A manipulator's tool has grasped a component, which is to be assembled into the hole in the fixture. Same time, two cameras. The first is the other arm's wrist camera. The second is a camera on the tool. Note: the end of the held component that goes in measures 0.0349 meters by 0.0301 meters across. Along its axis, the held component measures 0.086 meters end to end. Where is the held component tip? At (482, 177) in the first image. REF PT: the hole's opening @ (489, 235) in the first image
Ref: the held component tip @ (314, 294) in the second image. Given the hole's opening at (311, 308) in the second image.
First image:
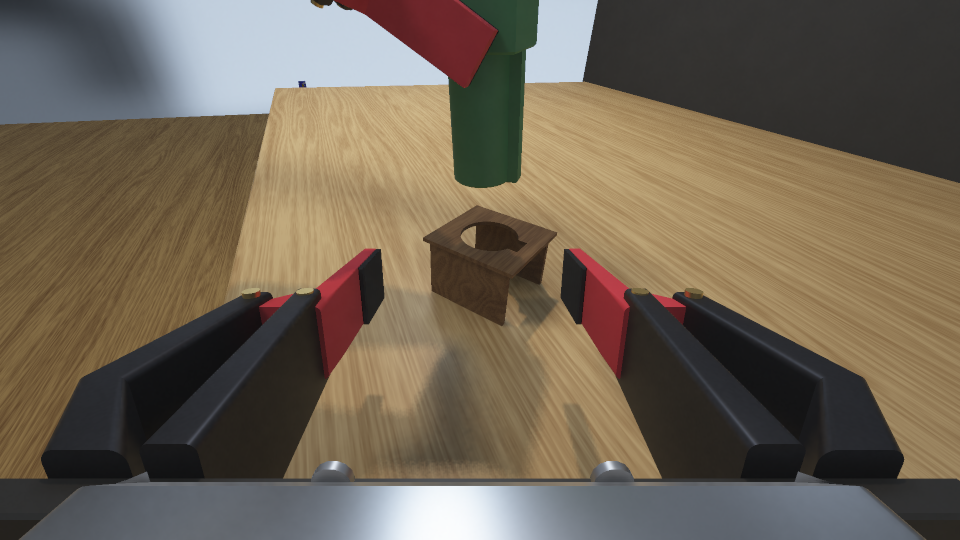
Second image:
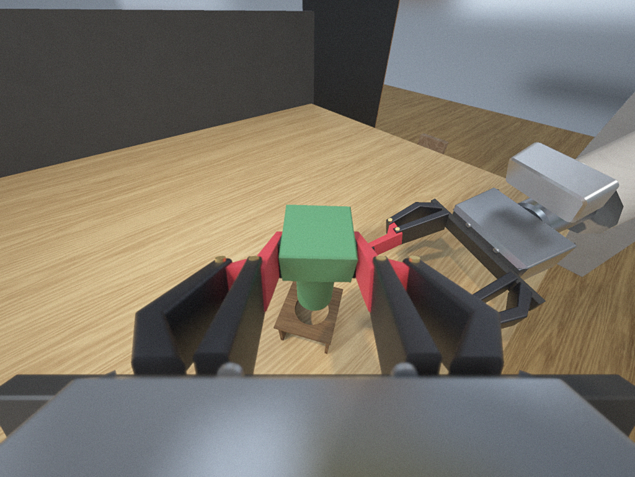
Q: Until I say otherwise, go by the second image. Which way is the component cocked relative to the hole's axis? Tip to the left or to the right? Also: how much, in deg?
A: 1.1° left
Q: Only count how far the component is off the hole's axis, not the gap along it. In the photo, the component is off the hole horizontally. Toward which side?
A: The right side
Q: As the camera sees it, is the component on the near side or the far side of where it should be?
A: the near side
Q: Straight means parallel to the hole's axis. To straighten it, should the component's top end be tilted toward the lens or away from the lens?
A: Away from the lens, 4.0 degrees.
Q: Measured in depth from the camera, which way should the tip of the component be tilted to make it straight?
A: Toward the camera
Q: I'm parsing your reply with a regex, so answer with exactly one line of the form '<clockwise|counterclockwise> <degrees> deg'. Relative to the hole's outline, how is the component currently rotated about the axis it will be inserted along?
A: counterclockwise 15.6 deg
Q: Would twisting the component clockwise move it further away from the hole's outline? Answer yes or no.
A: No
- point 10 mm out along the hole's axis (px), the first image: (490, 220)
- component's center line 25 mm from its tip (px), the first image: (481, 129)
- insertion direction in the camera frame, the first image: [-0.04, 0.83, 0.56]
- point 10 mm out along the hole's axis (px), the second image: (311, 303)
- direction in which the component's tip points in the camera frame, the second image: [-0.04, 0.64, 0.76]
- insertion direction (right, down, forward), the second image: [-0.02, 0.70, 0.72]
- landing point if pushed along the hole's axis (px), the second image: (314, 313)
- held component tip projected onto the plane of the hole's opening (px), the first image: (479, 235)
